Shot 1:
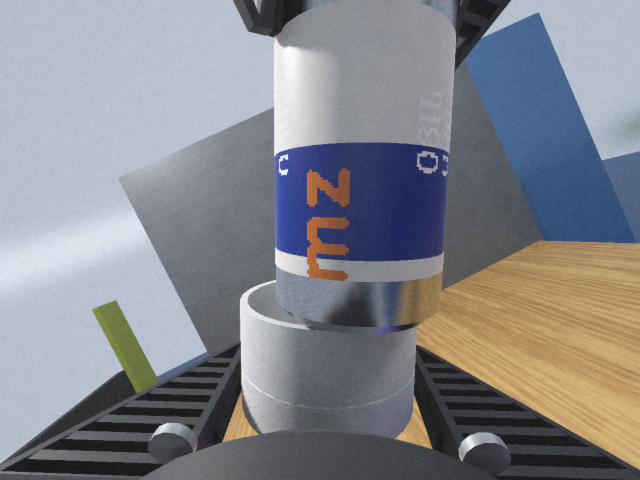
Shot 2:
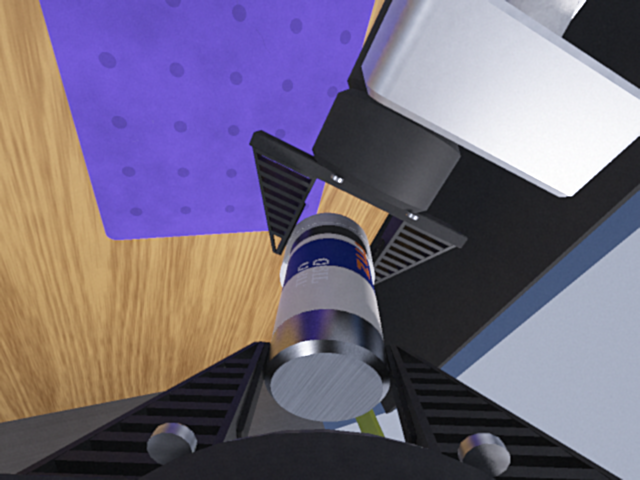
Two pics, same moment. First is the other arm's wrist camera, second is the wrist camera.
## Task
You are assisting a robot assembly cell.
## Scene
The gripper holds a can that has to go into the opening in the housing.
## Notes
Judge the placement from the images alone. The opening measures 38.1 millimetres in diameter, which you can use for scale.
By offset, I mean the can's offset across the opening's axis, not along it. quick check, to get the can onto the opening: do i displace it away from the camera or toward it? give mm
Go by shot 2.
away from the camera, 13.3 mm
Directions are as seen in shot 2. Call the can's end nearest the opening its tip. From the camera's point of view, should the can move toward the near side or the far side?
Toward the far side.
